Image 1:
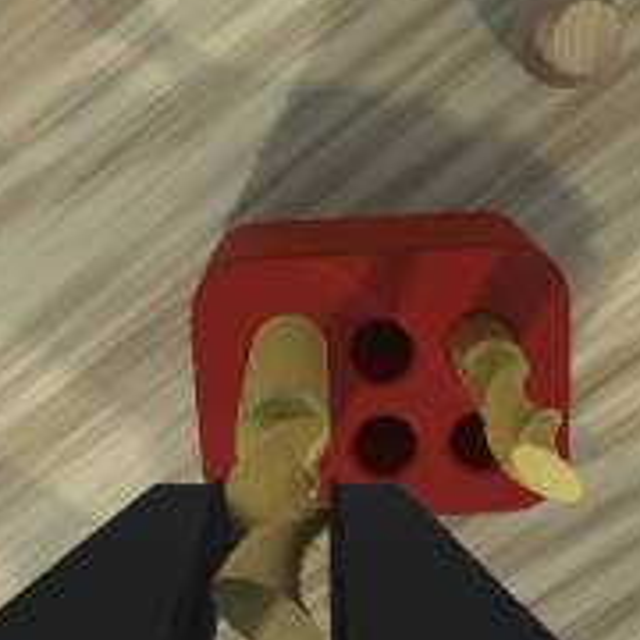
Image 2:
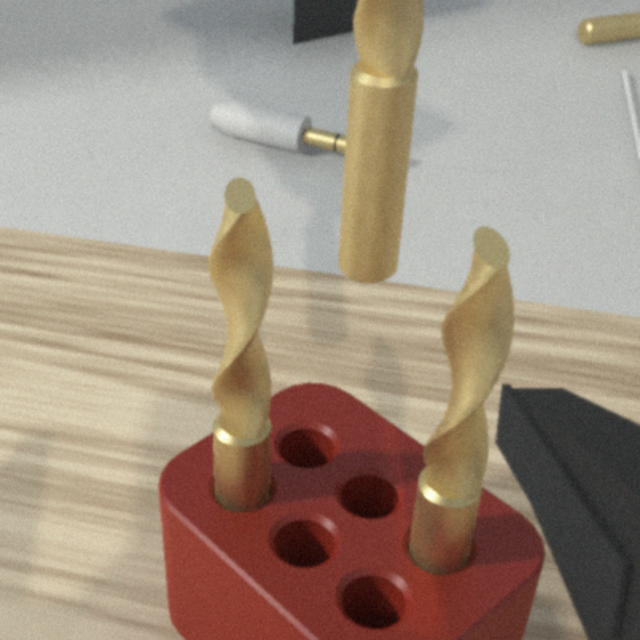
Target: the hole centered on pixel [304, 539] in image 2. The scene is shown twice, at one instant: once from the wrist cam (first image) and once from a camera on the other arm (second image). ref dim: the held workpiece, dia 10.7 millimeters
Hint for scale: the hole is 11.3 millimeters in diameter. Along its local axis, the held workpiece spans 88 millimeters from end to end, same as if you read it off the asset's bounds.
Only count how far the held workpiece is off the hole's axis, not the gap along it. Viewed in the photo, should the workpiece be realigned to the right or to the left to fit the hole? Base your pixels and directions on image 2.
Left

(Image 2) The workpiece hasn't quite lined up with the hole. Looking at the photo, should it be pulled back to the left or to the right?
It should be pulled back to the left.

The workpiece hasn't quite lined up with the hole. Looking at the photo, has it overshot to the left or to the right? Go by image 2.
It has overshot to the right.

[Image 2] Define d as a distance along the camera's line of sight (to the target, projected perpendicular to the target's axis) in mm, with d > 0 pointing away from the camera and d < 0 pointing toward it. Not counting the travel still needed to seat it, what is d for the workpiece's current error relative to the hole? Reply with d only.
30.9

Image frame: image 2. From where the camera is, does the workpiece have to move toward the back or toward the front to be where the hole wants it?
front

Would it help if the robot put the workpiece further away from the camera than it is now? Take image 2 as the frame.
No
